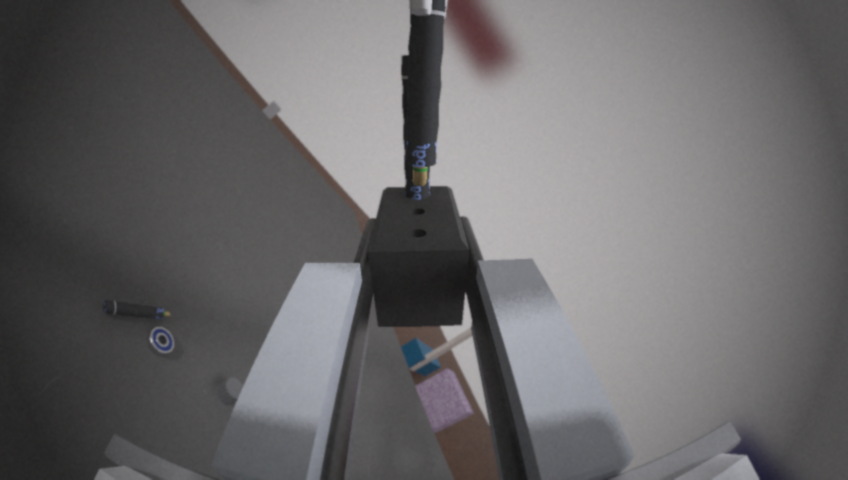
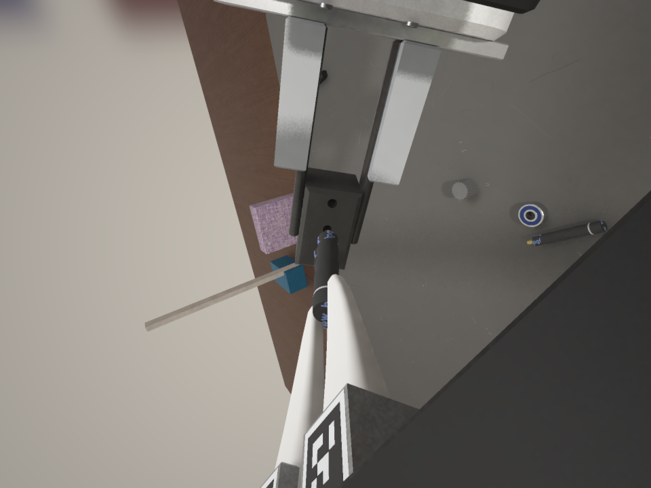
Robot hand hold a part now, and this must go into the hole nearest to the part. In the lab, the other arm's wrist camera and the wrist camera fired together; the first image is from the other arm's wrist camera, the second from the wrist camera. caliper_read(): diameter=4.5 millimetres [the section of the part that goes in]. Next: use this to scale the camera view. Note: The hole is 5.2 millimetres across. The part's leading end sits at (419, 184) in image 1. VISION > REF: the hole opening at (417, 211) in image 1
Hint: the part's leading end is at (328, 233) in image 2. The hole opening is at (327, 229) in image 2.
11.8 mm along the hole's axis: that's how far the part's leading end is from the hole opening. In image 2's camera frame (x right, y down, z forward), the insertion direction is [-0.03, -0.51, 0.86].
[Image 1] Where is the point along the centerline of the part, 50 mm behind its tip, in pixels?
(426, 25)

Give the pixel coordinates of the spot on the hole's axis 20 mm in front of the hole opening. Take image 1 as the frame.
(416, 156)

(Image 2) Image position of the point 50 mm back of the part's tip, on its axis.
(326, 291)

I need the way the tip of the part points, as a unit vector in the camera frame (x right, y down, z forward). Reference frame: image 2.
[0.02, -0.46, 0.89]

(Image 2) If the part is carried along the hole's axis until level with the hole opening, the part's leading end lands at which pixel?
(327, 222)

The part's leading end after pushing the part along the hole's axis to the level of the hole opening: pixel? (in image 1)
(420, 216)

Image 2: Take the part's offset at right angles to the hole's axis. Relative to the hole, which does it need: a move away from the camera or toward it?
away

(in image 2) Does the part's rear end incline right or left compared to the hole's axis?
Left

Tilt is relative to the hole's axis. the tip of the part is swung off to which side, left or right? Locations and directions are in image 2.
right

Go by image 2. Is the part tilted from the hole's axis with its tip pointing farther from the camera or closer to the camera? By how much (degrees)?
Farther, 3°

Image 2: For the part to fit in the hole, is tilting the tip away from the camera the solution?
No

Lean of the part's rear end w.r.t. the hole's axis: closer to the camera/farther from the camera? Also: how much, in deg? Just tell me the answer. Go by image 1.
Closer, 2°

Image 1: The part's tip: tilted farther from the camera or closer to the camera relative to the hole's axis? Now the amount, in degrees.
Farther, 2°
